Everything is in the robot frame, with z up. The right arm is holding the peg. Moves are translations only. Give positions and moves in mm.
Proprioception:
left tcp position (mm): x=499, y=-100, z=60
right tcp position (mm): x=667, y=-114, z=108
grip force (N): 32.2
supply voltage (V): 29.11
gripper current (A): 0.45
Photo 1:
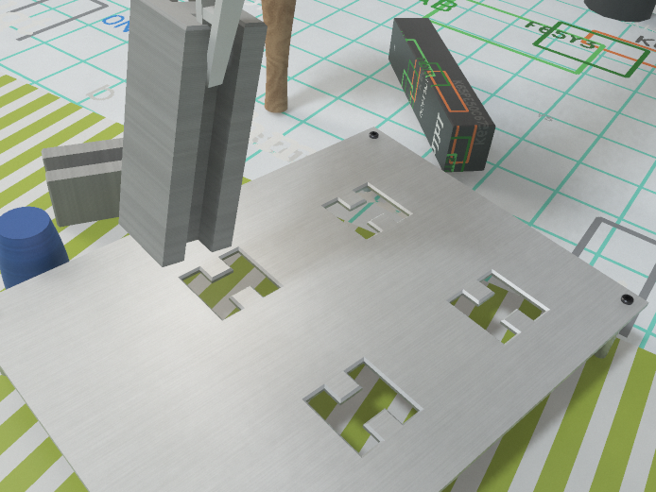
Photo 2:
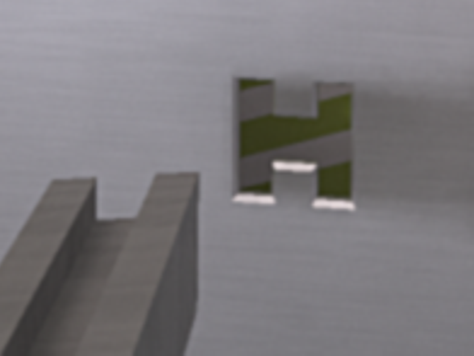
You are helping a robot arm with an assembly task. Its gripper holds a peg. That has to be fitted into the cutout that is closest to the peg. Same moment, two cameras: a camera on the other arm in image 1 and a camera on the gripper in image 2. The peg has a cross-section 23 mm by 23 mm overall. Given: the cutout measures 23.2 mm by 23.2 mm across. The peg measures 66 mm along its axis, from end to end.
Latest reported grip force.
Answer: 32.2 N

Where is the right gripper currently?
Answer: x=667, y=-114, z=108

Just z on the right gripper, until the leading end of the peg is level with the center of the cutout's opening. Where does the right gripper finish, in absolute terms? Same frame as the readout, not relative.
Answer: x=667, y=-114, z=79
